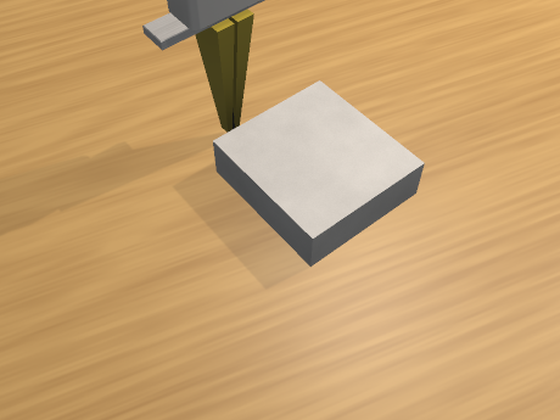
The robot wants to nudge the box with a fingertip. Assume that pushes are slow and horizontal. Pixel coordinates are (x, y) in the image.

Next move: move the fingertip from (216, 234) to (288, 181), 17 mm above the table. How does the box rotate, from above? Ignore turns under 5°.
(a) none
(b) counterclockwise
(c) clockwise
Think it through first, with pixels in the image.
In the image, it goes mostly right.
The center of mass is at (315, 167).
The push's line passes through the center of mass.
Pushing right, through the center of mass, slides it with almost no turn.
Answer: a
